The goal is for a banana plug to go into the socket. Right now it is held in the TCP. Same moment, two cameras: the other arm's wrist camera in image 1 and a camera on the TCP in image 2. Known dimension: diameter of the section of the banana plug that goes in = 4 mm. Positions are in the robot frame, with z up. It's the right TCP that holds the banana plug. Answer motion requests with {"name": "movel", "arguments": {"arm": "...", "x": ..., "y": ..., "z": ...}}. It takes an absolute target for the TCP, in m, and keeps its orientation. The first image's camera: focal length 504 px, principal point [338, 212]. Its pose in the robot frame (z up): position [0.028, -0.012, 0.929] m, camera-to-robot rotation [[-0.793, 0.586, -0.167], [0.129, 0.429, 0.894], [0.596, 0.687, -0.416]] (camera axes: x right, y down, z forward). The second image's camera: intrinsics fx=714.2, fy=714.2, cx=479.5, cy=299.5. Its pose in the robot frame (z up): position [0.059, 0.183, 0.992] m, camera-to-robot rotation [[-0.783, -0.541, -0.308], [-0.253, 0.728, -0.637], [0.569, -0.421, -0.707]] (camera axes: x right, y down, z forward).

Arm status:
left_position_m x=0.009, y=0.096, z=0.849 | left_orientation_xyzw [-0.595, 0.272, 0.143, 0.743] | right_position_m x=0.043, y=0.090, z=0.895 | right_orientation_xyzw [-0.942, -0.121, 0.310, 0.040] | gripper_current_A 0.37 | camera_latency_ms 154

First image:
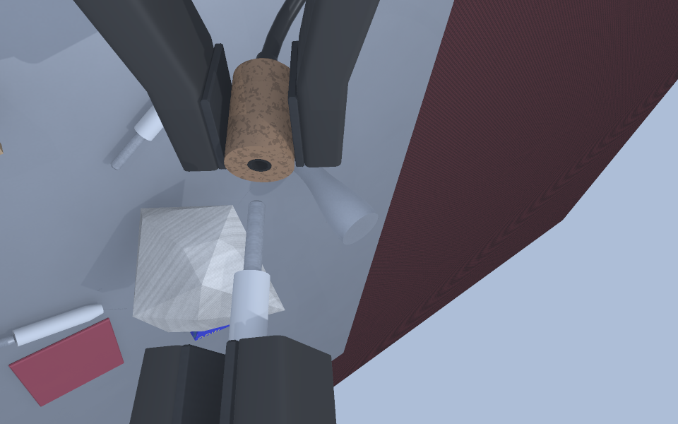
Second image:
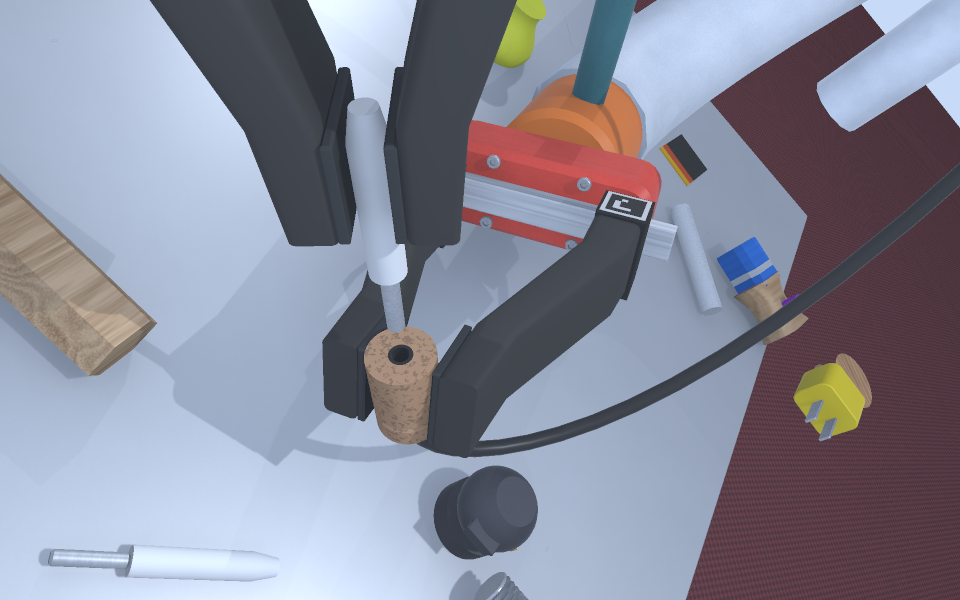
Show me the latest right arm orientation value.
[-0.942, -0.121, 0.310, 0.040]
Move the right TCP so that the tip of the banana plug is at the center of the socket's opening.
{"name": "movel", "arguments": {"arm": "right", "x": 0.037, "y": 0.090, "z": 0.887}}
